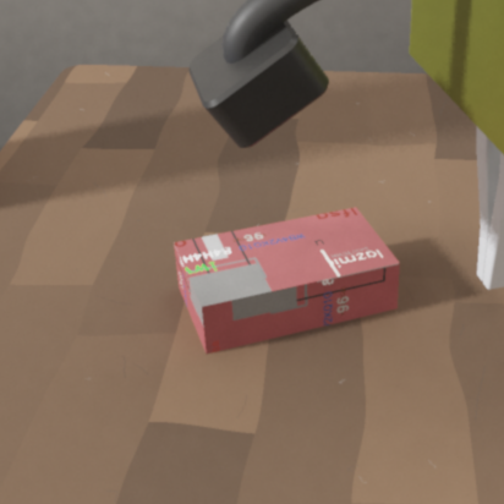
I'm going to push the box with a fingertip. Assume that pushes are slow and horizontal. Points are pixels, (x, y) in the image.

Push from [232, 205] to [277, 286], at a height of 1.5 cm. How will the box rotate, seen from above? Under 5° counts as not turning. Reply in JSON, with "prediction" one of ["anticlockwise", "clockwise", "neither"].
{"prediction": "anticlockwise"}
